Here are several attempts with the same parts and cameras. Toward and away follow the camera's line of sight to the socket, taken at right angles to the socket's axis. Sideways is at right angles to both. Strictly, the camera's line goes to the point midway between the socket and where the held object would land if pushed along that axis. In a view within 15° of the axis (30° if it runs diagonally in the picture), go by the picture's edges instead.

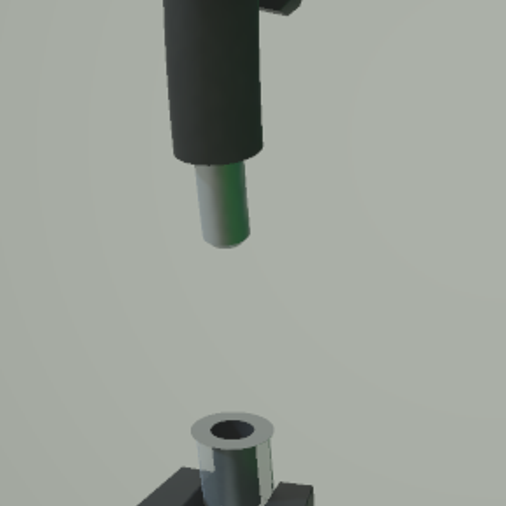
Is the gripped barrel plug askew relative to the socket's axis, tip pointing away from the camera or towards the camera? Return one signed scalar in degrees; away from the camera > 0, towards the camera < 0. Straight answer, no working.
17
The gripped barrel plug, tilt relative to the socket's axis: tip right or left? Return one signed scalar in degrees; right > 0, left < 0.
6
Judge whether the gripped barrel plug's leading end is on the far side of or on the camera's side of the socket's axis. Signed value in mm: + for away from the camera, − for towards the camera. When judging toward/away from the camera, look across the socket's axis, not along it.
-5.2
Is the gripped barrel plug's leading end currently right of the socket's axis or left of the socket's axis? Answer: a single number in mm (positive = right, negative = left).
0.5
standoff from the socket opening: 26.0 mm

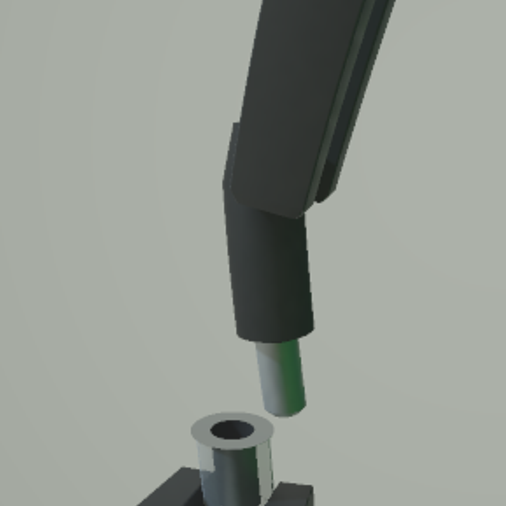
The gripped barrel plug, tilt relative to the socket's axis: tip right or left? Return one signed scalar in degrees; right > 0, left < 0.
5
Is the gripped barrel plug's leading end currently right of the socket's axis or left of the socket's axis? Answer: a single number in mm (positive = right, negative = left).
7.1
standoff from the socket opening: 2.9 mm

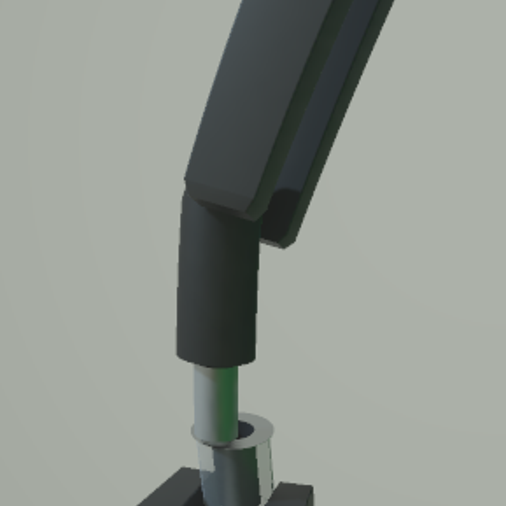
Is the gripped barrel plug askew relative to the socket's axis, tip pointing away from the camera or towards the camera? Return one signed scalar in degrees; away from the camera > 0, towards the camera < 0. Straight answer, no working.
-5
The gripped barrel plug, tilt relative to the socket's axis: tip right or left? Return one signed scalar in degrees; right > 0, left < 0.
-4
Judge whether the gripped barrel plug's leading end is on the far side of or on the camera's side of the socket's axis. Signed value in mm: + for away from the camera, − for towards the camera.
-3.5
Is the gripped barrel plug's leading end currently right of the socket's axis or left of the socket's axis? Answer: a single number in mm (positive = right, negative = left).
-2.2
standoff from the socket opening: 0.4 mm

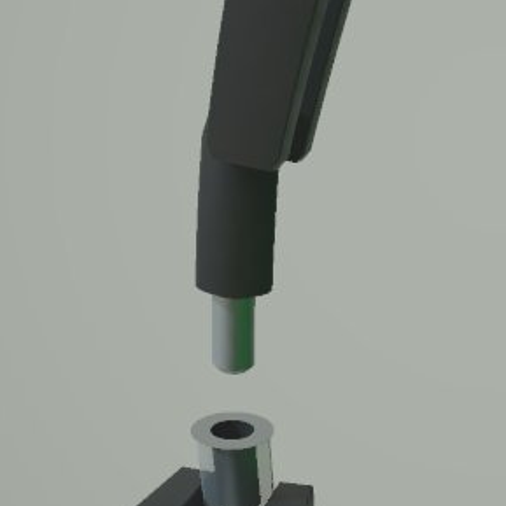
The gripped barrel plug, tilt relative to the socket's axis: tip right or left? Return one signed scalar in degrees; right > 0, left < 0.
-3
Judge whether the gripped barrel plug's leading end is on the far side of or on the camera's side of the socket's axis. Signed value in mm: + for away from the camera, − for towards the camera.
1.8
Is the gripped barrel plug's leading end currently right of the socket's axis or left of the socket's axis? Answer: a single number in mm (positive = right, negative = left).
0.7
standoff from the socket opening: 7.9 mm

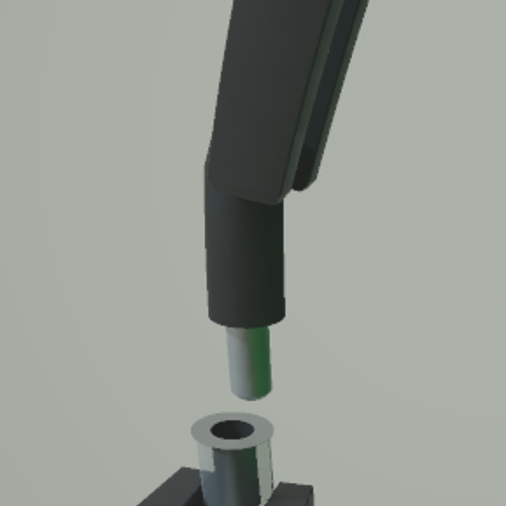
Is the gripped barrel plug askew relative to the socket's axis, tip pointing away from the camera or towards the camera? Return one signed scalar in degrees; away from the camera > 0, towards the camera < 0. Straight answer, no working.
2
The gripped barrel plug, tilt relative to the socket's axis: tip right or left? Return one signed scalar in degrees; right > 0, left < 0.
1
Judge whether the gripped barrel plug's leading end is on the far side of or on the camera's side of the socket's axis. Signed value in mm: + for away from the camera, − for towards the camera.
1.7
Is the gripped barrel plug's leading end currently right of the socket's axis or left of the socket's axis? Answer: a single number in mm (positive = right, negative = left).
2.9
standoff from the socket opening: 4.3 mm

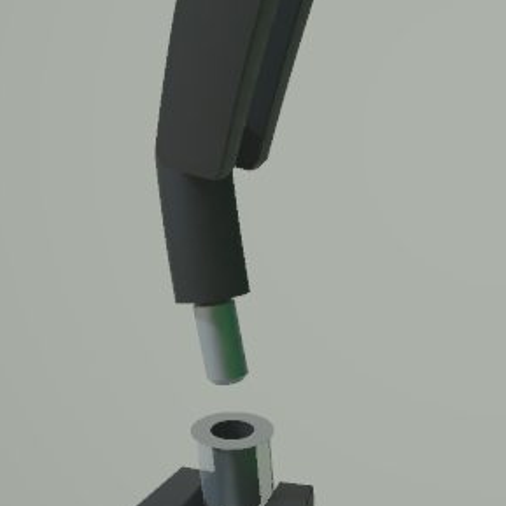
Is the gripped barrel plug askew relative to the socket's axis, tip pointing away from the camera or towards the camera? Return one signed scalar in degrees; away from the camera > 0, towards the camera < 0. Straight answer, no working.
-9
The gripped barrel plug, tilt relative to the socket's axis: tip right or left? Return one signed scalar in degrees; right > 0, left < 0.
8
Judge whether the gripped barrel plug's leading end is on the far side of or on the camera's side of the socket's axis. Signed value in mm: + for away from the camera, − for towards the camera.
1.2
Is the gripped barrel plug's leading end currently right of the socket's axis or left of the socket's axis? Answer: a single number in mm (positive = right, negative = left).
0.1
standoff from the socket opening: 6.4 mm

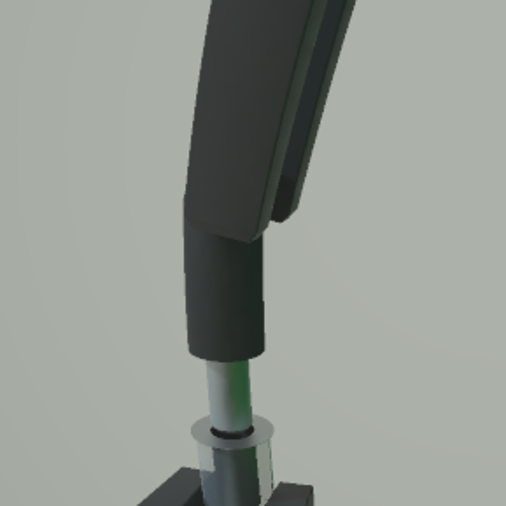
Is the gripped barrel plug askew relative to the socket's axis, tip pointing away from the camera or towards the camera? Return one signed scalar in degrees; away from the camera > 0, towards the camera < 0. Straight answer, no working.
0
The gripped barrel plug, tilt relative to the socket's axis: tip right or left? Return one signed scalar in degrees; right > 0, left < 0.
0
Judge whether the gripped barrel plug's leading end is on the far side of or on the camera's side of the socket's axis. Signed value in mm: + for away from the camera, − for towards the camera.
0.0
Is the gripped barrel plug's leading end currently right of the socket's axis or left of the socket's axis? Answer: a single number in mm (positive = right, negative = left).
0.0
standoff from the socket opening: 0.4 mm

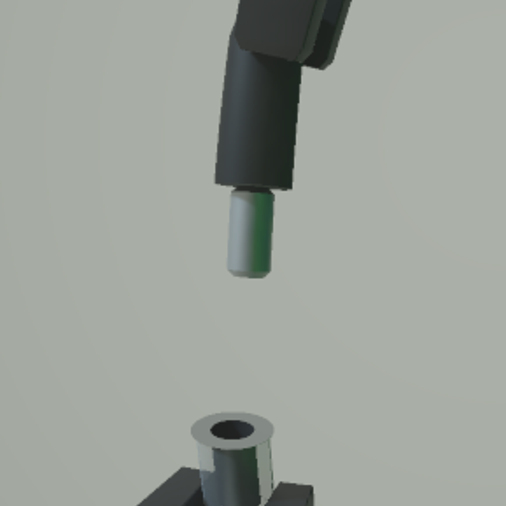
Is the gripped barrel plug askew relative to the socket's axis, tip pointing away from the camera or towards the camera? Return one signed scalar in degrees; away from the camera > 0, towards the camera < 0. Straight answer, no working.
-10
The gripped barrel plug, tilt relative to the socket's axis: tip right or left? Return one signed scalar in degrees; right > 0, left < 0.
-3
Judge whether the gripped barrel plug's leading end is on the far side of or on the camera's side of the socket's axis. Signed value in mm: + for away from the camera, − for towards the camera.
0.4
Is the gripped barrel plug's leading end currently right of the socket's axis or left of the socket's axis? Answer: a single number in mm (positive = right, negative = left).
3.1
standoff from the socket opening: 20.4 mm
